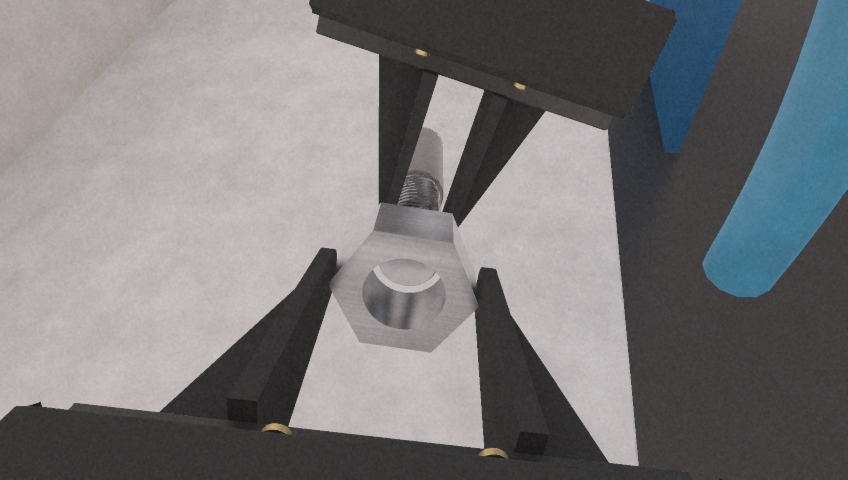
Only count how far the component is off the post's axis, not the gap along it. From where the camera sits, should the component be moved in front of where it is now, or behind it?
behind

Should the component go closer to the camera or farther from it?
Farther

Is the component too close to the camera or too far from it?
Too close
